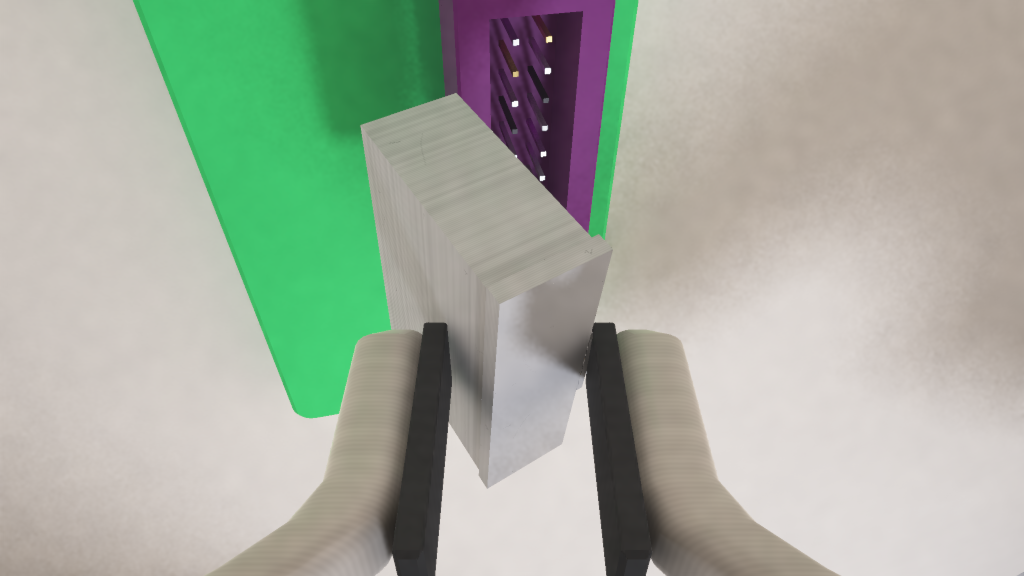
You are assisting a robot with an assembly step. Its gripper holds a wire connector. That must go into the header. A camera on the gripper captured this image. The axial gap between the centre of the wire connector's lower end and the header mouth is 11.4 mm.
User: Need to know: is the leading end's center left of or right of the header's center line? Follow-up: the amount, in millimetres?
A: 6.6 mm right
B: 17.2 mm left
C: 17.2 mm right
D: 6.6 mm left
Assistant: B
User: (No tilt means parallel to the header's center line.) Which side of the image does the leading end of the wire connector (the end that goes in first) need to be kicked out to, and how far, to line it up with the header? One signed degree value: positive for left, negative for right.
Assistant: -18°
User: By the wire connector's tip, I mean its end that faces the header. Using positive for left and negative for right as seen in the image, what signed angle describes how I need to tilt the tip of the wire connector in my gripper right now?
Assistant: -18°
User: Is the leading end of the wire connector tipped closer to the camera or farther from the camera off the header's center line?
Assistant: Closer
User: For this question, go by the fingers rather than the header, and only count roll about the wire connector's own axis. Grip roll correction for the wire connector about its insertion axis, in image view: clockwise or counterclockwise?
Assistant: counterclockwise
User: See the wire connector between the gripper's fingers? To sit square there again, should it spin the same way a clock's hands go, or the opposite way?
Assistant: It should spin the opposite way to a clock's hands, by 4°.
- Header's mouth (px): [532, 149]
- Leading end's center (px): [418, 229]
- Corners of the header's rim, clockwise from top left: [489, 19], [583, 11], [563, 244], [493, 254]
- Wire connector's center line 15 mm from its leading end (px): [481, 314]
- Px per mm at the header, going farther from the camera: 6.0
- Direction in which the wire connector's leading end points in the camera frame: [-0.54, -0.68, 0.49]
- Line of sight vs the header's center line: 37°
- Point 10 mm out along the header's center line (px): [550, 193]
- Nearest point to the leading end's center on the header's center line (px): [553, 199]
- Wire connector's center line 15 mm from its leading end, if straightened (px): [435, 318]
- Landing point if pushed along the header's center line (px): [407, 175]
